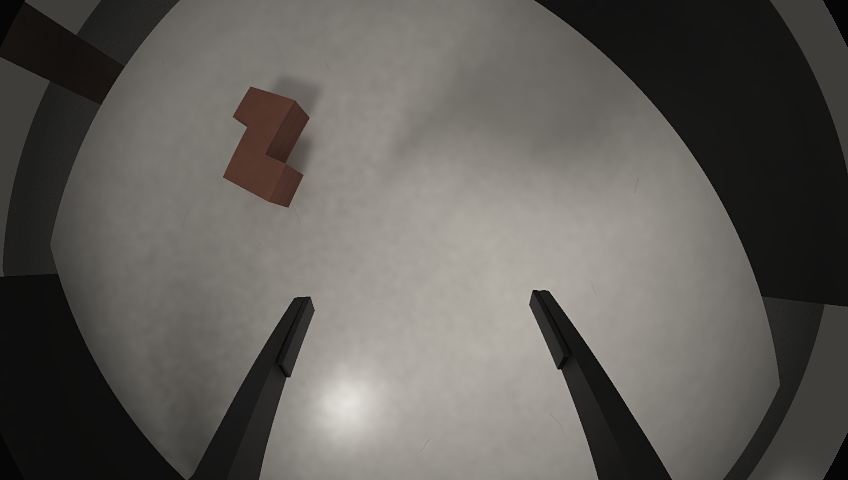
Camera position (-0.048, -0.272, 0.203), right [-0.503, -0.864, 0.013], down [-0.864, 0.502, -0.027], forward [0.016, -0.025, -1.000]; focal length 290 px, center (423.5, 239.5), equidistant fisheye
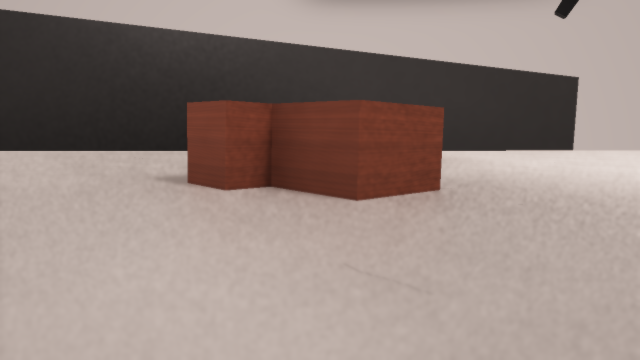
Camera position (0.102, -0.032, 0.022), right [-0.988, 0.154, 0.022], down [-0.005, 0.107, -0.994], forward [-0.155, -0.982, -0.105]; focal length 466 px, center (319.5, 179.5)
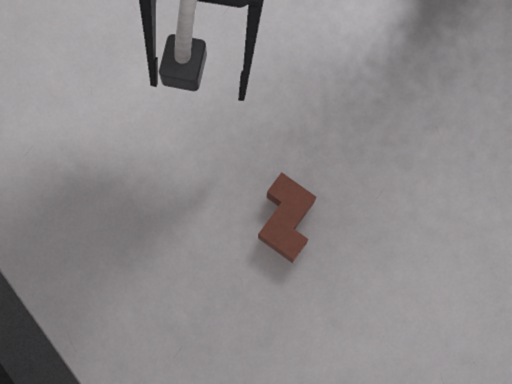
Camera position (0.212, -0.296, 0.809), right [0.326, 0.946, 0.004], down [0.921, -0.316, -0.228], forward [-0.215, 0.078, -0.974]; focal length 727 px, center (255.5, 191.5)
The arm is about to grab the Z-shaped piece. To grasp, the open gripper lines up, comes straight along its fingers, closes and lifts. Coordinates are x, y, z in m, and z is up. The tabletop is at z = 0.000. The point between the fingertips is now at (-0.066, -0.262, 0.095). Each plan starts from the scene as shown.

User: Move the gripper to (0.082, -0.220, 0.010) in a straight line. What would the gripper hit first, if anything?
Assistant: The Z-shaped piece

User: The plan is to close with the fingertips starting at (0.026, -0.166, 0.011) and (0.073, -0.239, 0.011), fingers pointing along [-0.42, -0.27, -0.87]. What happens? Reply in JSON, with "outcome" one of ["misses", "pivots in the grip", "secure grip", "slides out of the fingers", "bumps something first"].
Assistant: {"outcome": "bumps something first"}

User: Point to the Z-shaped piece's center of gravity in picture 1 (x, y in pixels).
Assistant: (266, 145)

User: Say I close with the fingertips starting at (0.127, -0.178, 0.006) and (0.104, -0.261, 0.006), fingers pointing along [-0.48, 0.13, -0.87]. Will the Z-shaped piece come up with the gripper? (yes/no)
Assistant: no

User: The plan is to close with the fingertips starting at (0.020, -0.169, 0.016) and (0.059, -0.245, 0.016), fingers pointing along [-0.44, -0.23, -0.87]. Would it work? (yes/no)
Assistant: yes

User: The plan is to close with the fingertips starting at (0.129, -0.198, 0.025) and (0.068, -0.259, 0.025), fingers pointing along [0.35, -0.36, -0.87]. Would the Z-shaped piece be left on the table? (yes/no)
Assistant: no
